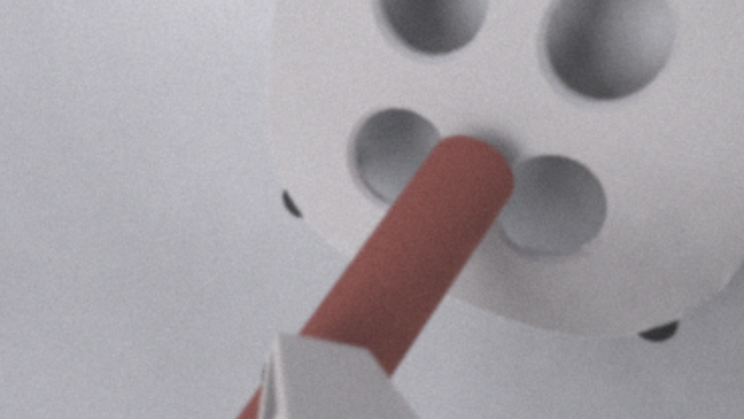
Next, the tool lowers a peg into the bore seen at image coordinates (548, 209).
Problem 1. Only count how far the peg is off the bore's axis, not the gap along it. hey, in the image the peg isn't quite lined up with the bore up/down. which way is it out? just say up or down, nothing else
up
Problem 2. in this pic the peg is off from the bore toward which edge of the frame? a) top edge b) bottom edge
a
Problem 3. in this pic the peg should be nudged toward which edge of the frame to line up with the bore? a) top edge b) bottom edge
b
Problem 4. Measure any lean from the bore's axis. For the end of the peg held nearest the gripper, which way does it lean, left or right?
left
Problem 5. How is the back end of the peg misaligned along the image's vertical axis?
Tilted down
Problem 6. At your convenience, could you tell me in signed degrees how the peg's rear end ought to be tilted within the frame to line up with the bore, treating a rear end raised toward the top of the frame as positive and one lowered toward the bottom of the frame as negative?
+21°
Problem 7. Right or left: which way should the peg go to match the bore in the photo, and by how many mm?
Right, 9.0 mm
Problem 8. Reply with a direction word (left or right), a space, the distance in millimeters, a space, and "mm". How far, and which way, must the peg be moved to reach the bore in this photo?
right 9.0 mm
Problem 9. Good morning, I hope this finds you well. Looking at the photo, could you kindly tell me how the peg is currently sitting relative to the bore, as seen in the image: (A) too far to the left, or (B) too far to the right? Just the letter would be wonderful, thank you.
A
